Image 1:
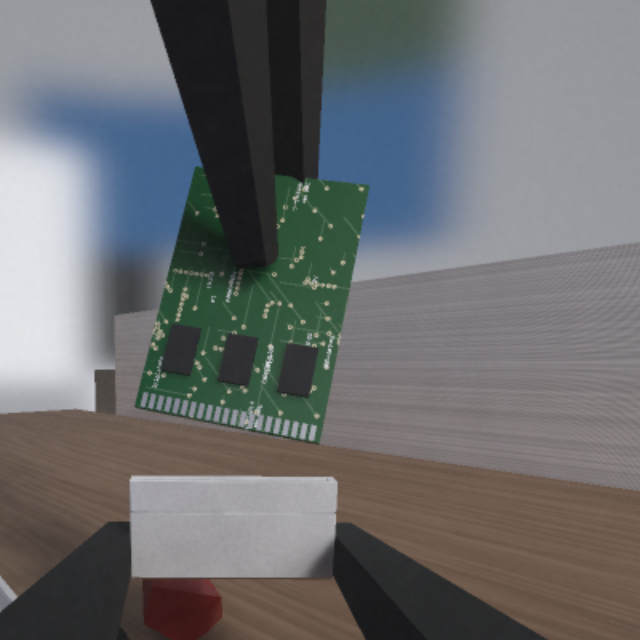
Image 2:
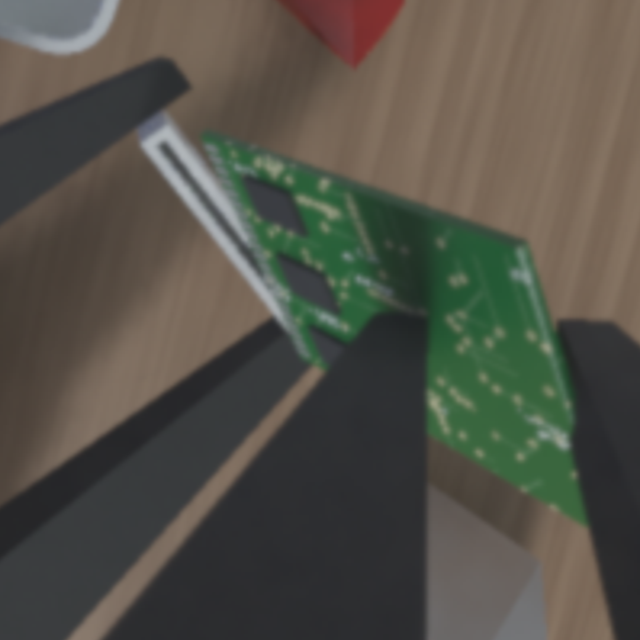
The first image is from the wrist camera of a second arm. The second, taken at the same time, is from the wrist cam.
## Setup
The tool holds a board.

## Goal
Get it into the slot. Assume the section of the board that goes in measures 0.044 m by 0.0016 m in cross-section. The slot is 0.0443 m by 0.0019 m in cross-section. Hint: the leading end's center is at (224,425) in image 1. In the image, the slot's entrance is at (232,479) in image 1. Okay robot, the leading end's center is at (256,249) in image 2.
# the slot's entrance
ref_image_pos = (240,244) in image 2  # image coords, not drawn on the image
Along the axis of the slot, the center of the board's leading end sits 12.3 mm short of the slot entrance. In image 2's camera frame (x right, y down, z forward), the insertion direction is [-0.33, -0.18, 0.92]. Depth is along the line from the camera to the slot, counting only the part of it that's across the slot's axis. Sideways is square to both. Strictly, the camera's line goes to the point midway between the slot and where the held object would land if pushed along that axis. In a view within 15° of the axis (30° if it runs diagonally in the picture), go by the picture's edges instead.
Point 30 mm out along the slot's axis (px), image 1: (234,348)
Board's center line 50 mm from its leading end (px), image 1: (267,231)
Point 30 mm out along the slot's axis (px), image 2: (272,308)
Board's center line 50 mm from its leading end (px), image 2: (476,356)
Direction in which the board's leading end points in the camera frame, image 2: [-0.67, -0.17, 0.73]
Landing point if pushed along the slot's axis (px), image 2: (244,227)
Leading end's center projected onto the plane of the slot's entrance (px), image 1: (223,476)
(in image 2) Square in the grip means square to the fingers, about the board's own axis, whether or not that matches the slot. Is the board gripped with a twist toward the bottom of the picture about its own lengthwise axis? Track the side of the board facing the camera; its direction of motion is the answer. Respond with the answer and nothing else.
Yes
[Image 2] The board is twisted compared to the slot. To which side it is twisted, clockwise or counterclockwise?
Clockwise
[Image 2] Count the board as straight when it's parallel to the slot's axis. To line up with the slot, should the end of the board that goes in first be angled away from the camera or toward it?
away
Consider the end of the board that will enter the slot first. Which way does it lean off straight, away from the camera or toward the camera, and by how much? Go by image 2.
Toward the camera, 10°
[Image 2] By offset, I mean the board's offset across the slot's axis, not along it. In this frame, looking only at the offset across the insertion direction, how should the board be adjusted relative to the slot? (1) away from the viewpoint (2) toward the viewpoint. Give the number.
1
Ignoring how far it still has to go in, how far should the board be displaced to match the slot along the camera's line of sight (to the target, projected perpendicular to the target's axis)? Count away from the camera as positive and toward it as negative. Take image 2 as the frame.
+2.4 mm
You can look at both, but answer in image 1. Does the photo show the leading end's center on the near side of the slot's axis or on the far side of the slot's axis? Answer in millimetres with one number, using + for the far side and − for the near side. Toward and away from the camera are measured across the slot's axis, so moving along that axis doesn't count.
2.1
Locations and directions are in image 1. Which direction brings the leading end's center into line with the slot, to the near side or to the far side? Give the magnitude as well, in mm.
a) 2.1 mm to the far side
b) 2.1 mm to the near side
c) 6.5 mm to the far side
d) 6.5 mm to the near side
b
